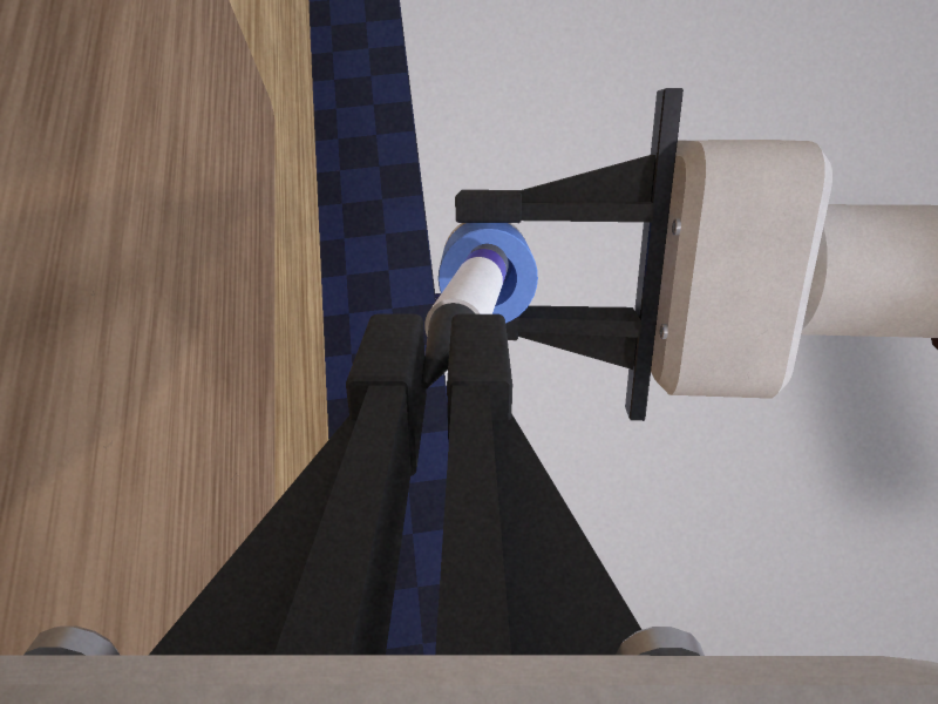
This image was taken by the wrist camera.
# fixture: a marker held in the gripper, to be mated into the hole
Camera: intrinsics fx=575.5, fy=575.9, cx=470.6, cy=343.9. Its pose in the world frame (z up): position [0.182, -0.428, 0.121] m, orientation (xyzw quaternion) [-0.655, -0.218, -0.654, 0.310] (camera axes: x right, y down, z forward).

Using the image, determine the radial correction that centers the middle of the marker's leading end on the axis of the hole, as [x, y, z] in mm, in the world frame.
[6.5, -3.1, -0.4]

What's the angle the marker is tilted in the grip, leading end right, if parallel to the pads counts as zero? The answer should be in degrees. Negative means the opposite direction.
+8

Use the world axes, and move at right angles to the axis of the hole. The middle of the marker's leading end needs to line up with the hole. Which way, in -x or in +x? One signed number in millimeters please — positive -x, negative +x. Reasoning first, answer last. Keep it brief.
Move right ≈ 0.3 mm, along [0.05, -0.12, 0.99]
Move down in the image ≈ 7.2 mm, along [0.90, -0.43, -0.10]
x: 0.3 × 0.05 + 7.2 × 0.9 = 6.5 mm
Final answer: -6.5

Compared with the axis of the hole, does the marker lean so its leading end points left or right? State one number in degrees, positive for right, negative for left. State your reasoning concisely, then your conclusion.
Leading end at (487, 263)
50 mm back along its center line: (462, 313)
If it were straight, that would be at (493, 313)
The difference has a component of 31.0 px left
At about 4.5 px/mm, that's 31.0 / 4.5 = 6.9 mm
Its rear end leans asin(6.9 / 50) = 8° that way, so its leading end points right
Final answer: +8

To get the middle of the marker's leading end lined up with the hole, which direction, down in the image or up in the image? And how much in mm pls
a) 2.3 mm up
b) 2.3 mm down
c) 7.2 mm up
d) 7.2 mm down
d

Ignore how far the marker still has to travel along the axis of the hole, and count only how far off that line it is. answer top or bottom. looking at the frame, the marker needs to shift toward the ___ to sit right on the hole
bottom

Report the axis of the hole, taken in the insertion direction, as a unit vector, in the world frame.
[0.43, 0.90, 0.09]

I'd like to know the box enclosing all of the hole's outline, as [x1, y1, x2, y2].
[459, 250, 516, 307]

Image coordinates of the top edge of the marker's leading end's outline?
(488, 246)

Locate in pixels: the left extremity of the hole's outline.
(458, 279)

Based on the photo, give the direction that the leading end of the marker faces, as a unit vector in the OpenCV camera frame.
[0.14, -0.35, 0.93]

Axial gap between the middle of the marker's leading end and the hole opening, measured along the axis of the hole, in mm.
Can't tell exactly when looking along the axis: roughly 7 to 27 mm. A side view would settle it.

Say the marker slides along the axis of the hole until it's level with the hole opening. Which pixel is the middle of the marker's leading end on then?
(487, 257)
